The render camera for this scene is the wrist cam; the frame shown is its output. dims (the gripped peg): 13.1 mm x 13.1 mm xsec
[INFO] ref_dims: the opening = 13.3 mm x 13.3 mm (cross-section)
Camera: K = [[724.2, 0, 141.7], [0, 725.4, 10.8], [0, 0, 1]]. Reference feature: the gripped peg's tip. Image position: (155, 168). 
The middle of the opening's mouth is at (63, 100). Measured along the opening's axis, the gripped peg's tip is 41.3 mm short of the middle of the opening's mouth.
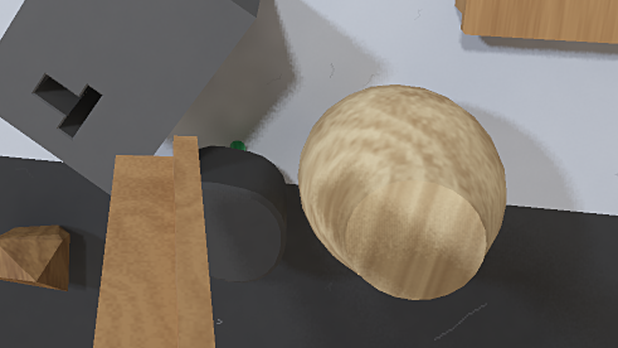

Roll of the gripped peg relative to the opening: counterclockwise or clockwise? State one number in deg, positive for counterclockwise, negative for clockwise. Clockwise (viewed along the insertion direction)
32
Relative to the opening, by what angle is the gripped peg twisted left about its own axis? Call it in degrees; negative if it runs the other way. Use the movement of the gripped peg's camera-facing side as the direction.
32
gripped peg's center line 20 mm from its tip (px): (154, 247)
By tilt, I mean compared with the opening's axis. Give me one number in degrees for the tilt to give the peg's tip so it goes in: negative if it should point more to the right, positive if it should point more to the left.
-10°
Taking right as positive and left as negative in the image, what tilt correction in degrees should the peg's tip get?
10°
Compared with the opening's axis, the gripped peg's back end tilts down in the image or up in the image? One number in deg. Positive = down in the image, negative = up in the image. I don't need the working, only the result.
5
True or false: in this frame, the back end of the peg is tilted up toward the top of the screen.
False
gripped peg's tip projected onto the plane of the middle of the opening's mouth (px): (190, 83)
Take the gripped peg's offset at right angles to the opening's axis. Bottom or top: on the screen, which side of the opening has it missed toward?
top
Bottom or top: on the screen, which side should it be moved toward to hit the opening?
bottom
